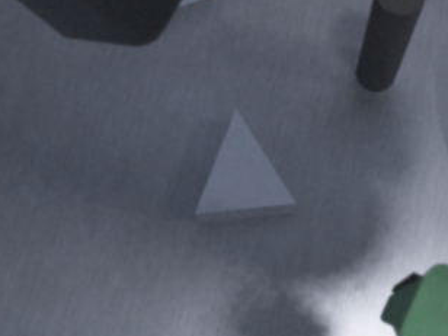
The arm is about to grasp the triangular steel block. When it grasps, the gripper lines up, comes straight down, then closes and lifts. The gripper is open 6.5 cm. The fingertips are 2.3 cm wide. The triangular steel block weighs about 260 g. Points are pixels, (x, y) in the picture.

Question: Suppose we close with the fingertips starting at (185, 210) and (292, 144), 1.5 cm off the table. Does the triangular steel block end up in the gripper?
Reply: Yes
